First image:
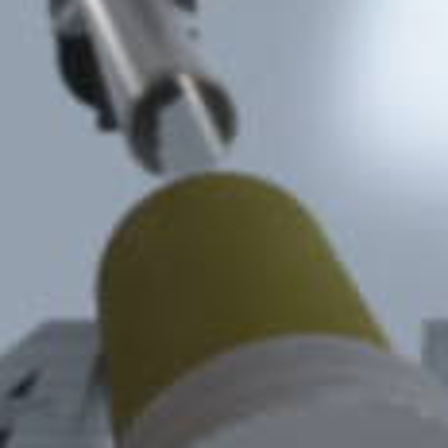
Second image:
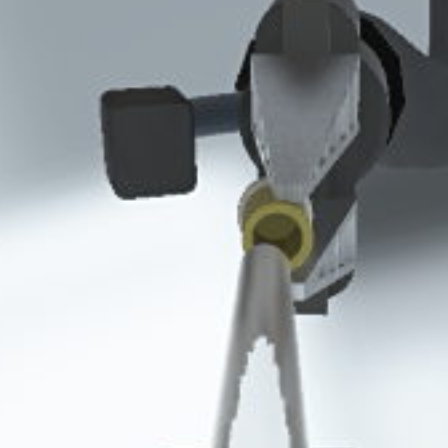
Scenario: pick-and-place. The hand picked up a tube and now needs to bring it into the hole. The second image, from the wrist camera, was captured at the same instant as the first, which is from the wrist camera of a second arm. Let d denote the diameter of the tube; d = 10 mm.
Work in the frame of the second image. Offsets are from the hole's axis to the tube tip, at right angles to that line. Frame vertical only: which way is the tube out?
Toward the bottom
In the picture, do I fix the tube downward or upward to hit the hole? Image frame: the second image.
Fix it upward in the picture.
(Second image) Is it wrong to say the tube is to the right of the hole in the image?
Yes
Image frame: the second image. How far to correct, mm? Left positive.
-3.1 mm
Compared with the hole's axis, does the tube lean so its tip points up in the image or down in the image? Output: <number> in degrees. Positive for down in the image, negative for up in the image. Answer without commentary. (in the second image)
1
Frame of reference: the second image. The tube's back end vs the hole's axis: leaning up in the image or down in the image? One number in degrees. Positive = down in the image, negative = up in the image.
-1
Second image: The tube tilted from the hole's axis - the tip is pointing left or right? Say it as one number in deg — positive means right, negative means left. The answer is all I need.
1
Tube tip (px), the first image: [181, 126]
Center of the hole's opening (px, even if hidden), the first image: [215, 285]
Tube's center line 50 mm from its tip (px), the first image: [129, 14]
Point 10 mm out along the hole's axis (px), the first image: [198, 236]
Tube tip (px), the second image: [264, 269]
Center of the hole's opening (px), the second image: [277, 238]
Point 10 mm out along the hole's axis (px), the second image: [278, 246]
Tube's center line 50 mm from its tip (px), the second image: [262, 334]
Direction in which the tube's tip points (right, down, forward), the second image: [-0.01, -0.24, 0.97]
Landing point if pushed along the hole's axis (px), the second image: [263, 241]
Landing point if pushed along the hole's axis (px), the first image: [225, 240]
